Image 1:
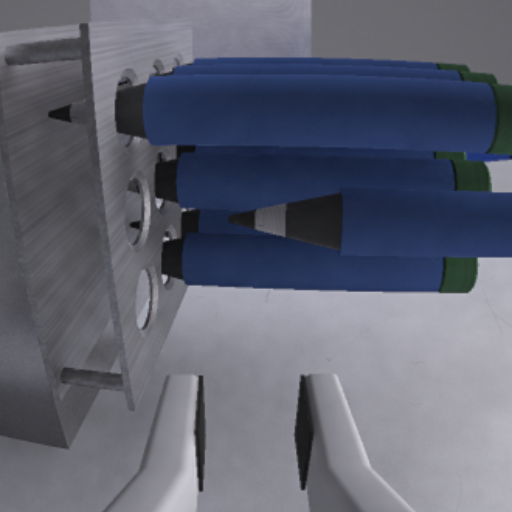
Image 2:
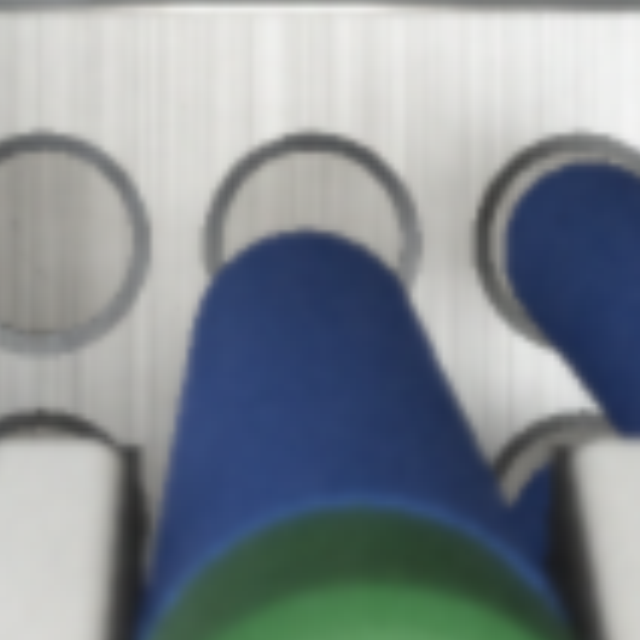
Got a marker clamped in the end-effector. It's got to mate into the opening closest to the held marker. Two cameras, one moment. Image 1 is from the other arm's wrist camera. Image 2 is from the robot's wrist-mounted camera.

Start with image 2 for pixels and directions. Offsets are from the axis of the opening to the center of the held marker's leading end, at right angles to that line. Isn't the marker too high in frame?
No
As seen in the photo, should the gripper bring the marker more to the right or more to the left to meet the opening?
It should bring it more to the right.
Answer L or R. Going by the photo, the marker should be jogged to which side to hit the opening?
R
